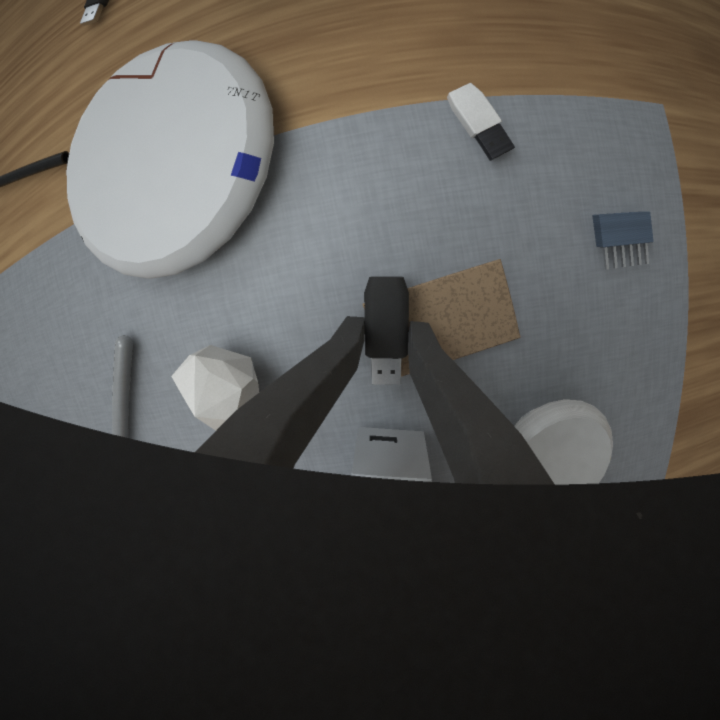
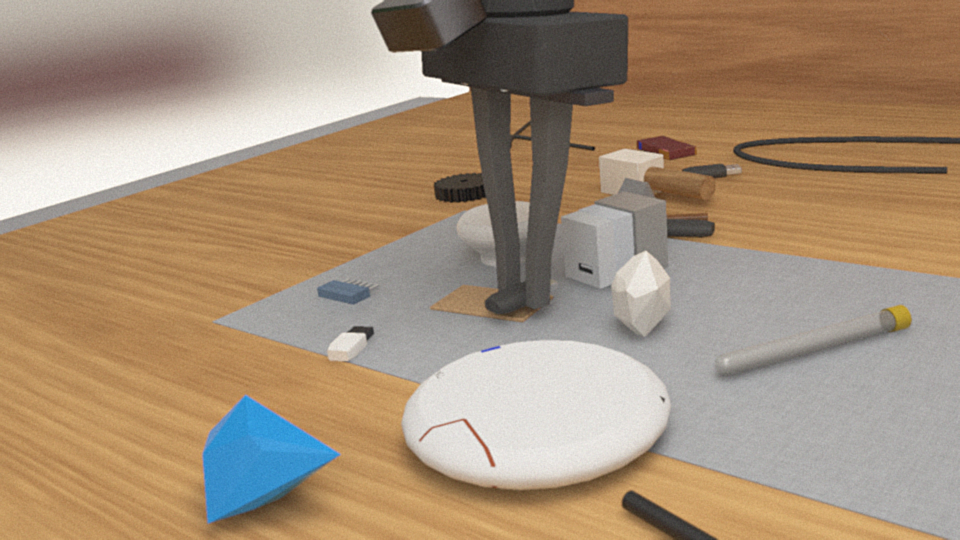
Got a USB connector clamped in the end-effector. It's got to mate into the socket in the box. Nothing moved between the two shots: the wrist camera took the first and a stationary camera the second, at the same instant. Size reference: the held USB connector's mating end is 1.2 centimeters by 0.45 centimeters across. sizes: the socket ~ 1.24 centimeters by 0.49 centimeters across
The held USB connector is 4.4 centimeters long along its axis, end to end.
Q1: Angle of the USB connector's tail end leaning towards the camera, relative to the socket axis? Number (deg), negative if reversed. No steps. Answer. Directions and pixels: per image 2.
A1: 4
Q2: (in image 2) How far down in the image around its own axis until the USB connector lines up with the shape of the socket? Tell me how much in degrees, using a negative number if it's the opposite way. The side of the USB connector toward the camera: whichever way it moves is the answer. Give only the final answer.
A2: -1
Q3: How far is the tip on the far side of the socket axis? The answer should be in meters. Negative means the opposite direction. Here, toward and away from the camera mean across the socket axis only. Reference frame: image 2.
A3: -0.0007
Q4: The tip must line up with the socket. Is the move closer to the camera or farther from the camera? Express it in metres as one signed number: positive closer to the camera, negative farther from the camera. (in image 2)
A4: -0.0007
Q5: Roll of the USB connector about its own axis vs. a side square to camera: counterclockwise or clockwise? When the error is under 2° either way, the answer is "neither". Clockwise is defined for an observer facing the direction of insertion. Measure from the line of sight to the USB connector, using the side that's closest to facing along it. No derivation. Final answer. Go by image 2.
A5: Clockwise
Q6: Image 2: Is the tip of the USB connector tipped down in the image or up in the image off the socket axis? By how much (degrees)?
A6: Up, 2°
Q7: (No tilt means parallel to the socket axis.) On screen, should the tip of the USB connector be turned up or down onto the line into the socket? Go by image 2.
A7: down
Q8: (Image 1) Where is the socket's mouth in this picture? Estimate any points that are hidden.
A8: (383, 439)
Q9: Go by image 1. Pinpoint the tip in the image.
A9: (386, 382)
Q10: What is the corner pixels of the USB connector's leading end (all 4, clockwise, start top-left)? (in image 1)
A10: (372, 380), (400, 381), (400, 385), (371, 384)
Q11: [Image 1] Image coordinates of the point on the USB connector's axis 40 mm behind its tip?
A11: (386, 286)
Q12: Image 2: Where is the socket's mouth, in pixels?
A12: (585, 268)
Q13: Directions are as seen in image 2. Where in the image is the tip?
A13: (550, 282)
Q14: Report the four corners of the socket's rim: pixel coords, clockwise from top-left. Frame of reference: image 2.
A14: (578, 262), (592, 266), (592, 274), (578, 270)
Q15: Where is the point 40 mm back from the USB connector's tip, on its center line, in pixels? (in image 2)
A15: (497, 304)
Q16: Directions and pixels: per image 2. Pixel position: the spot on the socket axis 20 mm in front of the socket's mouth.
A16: (559, 278)
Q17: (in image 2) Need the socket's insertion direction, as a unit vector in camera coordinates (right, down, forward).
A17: [0.81, -0.28, 0.52]
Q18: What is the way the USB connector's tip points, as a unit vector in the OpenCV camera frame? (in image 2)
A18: [0.77, -0.29, 0.57]
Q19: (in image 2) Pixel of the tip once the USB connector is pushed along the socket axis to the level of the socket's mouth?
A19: (586, 269)
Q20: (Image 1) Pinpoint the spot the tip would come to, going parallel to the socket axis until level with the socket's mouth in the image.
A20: (381, 438)
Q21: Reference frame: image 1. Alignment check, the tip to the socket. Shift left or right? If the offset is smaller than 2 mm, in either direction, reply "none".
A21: none
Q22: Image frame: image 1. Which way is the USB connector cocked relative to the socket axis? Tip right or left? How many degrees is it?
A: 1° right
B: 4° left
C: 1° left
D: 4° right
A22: D
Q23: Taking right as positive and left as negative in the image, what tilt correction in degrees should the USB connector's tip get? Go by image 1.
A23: -4°
